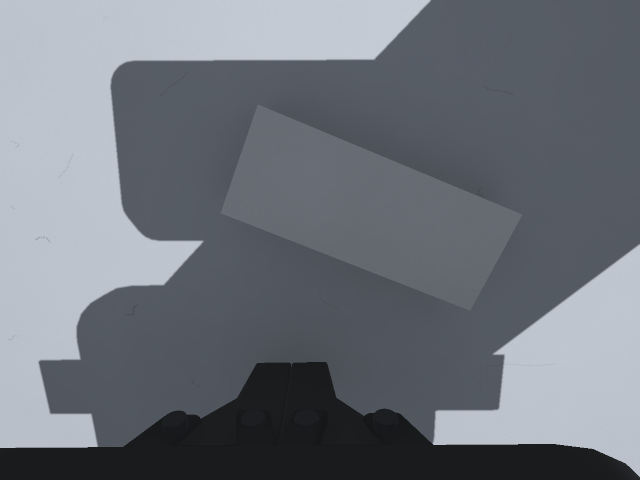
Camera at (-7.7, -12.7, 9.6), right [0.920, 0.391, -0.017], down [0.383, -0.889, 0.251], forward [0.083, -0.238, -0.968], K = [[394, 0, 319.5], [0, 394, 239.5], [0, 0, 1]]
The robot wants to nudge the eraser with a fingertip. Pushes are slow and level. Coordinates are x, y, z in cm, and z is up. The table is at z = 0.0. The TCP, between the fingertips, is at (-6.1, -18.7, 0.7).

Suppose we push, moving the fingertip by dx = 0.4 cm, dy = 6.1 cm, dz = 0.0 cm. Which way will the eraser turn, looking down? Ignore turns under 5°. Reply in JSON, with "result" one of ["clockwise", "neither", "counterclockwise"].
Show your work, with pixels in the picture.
The push goes from (292, 384) to (414, 170).
In the picture, it goes mostly up.
The center of mass is at (367, 208).
The push's line passes right of the center of mass.
Pushing up, right of the center of mass, turns it counterclockwise.
Answer: {"result": "counterclockwise"}
